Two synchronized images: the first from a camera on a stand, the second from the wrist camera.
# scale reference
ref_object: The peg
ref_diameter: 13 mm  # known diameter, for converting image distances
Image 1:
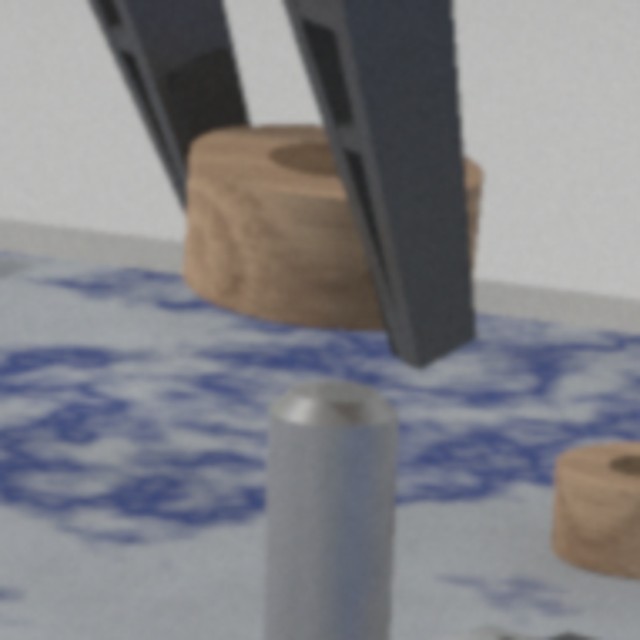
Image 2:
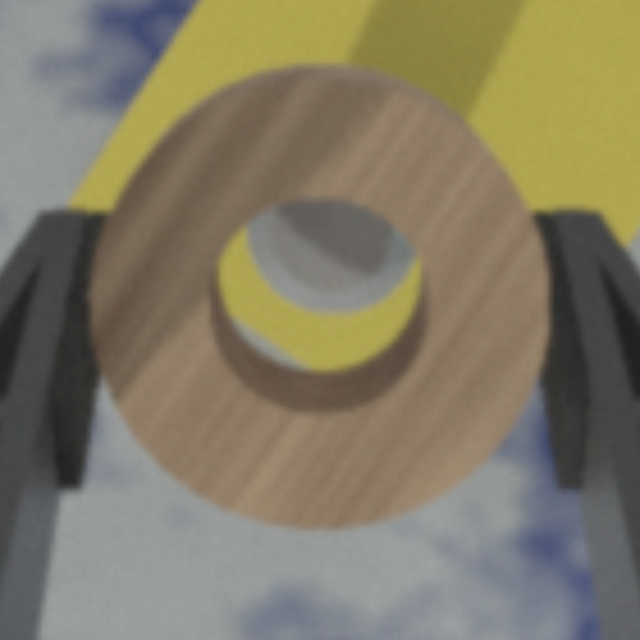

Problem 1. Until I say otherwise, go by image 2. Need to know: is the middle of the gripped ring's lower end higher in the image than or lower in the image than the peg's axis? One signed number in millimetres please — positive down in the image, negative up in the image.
1.3
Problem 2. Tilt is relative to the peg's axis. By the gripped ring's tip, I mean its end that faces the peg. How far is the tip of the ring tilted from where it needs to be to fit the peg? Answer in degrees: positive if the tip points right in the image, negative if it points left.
-5°
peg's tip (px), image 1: x=334, y=391
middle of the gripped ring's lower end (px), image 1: x=327, y=288
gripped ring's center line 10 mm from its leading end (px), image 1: x=335, y=189
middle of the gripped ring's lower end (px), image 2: x=319, y=272
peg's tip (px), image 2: x=331, y=231
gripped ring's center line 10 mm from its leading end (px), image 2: x=319, y=298
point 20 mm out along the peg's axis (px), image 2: x=304, y=275
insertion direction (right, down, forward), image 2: [0.09, -0.12, 0.99]
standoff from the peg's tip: 10.5 mm
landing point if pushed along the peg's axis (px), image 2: x=333, y=249
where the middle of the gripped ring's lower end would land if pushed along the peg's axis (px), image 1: x=324, y=392
